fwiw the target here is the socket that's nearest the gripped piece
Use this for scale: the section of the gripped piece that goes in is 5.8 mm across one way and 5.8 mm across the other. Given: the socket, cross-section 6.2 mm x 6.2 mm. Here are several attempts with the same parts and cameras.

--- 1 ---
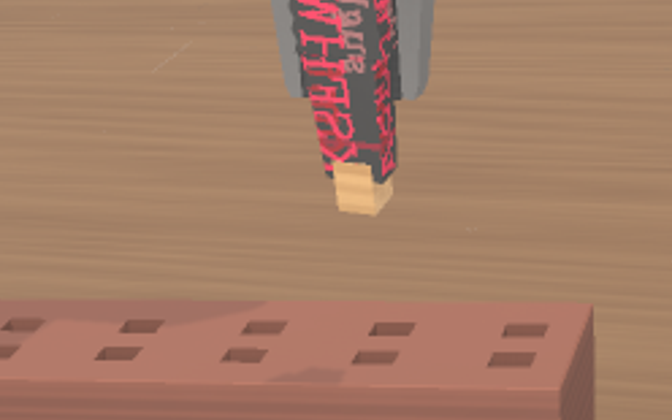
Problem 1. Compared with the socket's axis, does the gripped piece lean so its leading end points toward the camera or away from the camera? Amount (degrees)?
away, 15°
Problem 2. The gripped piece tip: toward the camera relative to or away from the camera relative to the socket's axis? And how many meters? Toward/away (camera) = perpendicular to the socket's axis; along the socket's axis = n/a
toward, 0.002 m

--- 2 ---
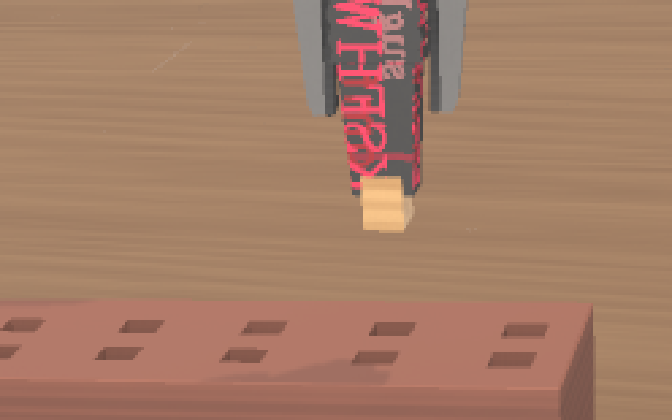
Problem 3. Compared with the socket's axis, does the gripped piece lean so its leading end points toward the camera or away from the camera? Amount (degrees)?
away, 6°
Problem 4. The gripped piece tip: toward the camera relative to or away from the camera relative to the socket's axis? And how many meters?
away, 0.001 m

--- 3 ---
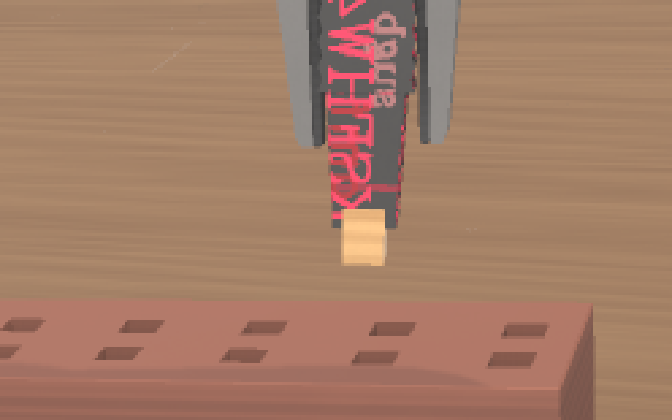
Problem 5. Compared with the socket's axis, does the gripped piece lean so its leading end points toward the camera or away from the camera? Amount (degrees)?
away, 1°
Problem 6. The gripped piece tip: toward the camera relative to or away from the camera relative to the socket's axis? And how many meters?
toward, 0.003 m
